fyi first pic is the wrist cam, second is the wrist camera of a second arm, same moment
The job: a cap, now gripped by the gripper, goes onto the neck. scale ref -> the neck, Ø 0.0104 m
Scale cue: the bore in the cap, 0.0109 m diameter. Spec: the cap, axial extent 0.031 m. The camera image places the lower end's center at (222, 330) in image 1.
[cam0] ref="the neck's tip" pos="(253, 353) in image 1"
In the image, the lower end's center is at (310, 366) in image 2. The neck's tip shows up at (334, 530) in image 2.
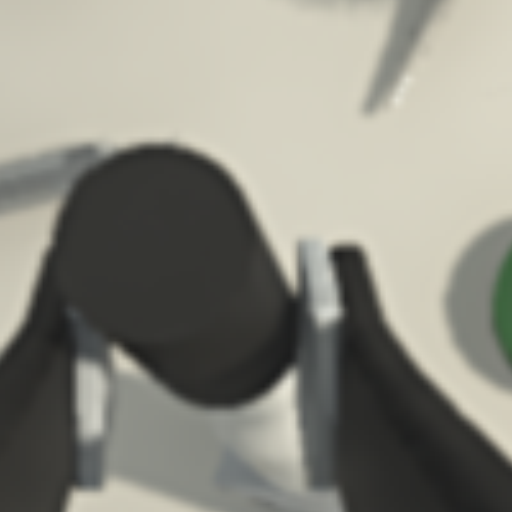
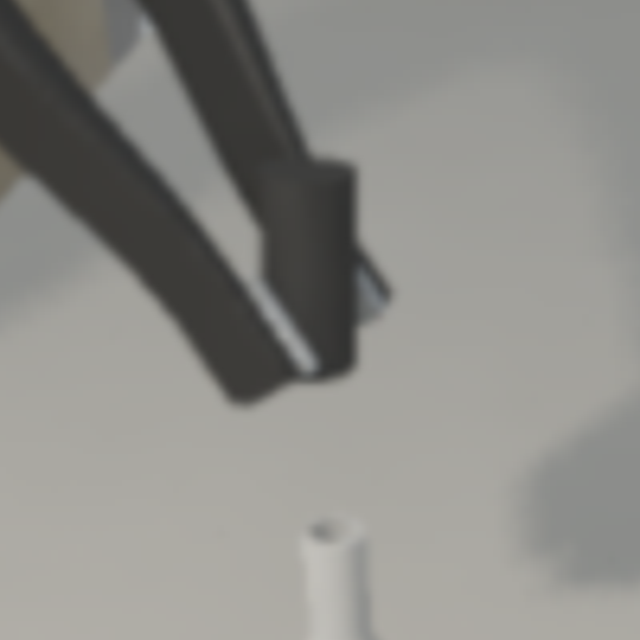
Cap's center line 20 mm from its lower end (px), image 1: (181, 278)
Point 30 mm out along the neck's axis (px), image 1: (221, 301)
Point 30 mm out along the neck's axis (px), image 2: (322, 362)
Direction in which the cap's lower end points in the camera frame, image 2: [-0.02, 0.87, 0.49]
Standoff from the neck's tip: 28.8 mm
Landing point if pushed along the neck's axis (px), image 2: (322, 526)
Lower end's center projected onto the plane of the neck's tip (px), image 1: (254, 376)

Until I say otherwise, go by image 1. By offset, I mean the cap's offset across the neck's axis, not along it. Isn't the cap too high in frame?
No

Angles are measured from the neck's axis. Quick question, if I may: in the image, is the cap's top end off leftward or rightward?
It is off 2° leftward.

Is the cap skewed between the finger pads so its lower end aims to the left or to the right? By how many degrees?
10 deg right
